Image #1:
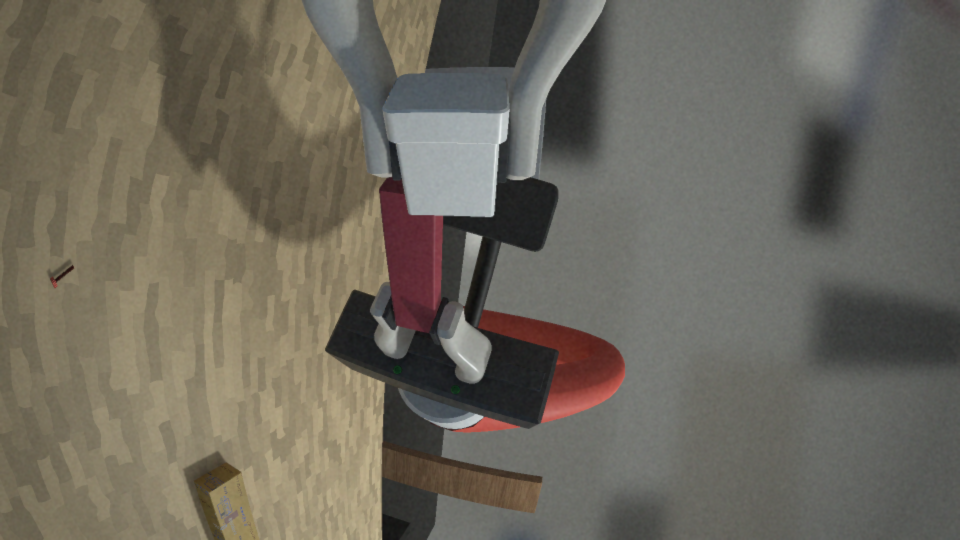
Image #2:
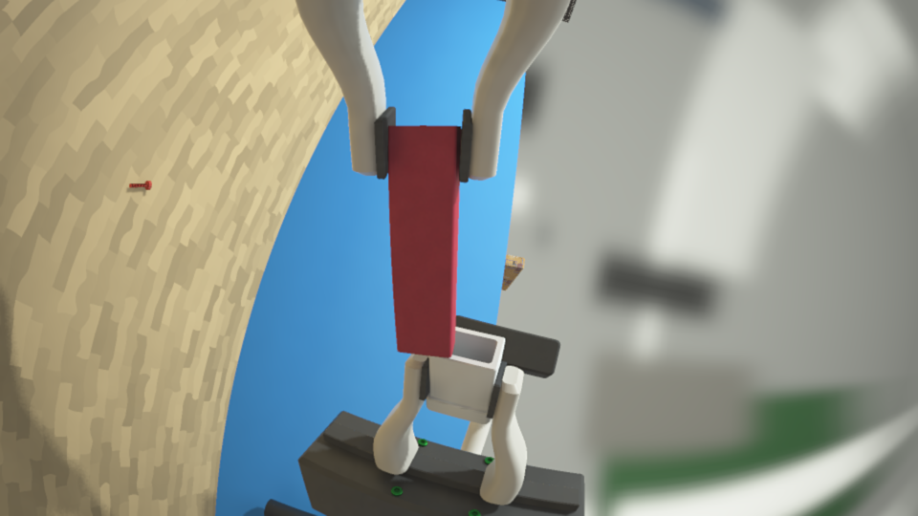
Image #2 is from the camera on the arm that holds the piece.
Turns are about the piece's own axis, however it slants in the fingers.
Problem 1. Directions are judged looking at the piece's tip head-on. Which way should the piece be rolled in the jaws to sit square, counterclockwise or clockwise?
Clockwise

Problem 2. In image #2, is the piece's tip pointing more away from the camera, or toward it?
Away

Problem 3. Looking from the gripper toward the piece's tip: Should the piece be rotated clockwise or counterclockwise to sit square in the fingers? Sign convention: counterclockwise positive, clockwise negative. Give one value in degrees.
7

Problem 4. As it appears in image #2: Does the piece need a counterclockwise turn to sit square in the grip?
Yes

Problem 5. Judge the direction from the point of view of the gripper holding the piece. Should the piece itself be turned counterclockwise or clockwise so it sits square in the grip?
Counterclockwise
